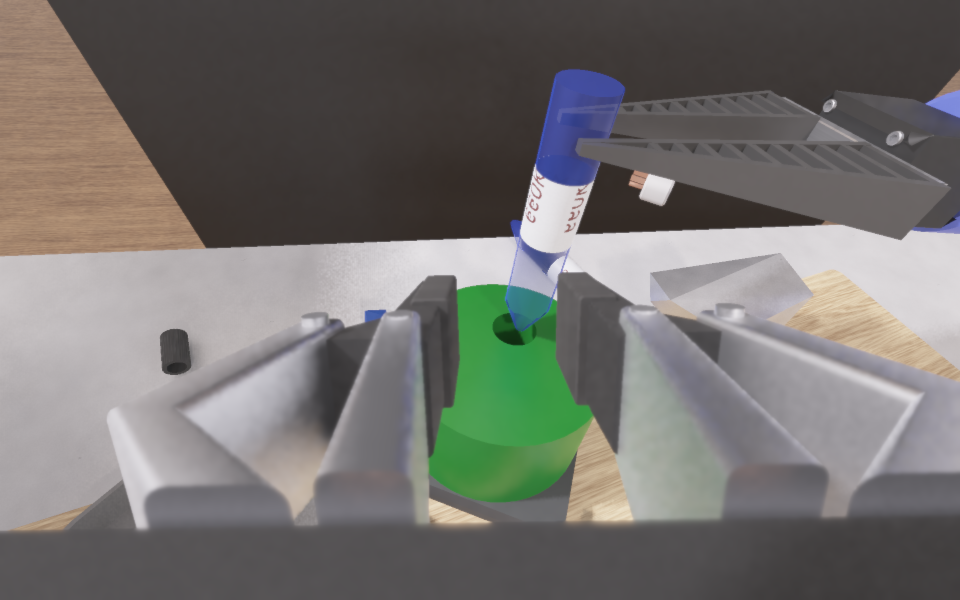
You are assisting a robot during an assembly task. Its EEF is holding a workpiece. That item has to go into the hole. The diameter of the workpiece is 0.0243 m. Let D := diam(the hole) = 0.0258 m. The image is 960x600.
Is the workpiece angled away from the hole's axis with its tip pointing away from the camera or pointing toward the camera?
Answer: away
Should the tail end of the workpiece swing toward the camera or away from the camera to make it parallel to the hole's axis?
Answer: away
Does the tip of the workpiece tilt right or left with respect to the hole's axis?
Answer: left
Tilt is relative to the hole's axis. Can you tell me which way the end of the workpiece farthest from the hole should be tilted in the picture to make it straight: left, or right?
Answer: Left
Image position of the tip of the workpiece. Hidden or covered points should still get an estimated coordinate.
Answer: (520, 327)
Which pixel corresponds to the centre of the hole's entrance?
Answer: (514, 328)
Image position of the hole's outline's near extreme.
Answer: (510, 344)
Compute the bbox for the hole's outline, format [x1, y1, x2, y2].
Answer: [492, 312, 536, 345]
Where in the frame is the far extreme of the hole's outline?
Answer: (518, 313)
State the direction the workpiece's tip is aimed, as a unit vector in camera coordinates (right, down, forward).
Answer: [-0.11, 0.68, 0.72]
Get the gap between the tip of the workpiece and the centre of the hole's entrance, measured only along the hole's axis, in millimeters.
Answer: 1.3 mm
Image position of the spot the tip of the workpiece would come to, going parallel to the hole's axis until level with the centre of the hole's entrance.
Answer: (520, 328)
